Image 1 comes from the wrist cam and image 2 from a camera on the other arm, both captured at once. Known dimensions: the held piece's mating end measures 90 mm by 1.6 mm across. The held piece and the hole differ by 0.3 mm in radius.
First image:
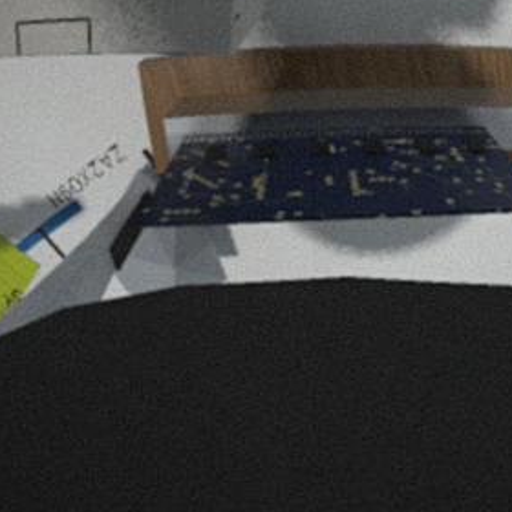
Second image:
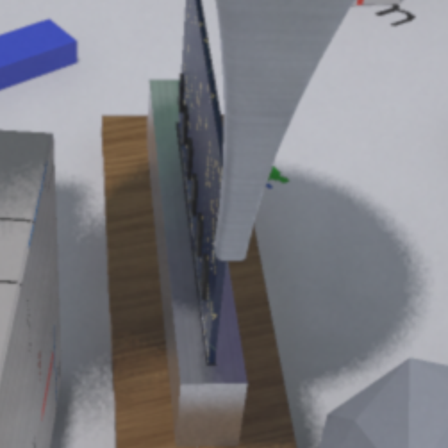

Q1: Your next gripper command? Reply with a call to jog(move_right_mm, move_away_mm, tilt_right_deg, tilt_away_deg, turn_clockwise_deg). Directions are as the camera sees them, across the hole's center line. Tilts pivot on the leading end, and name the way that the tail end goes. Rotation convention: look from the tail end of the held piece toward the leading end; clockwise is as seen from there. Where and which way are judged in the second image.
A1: jog(-0.2, 0.0, 0, 0, 0)
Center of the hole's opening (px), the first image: [336, 131]
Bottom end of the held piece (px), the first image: [336, 132]
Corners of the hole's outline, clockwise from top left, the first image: [188, 136], [481, 125], [480, 132], [189, 143]
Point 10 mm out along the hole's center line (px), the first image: [338, 144]
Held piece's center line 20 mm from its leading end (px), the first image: [341, 160]
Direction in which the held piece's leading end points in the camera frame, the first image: [-0.08, -0.52, 0.85]
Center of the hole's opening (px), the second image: [193, 229]
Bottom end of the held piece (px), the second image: [194, 229]
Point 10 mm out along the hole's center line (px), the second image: [196, 197]
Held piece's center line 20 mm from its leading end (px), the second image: [199, 162]
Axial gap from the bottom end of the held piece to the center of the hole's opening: 0 mm
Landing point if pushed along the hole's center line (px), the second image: [194, 229]
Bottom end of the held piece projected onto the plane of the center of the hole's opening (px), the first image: [336, 132]
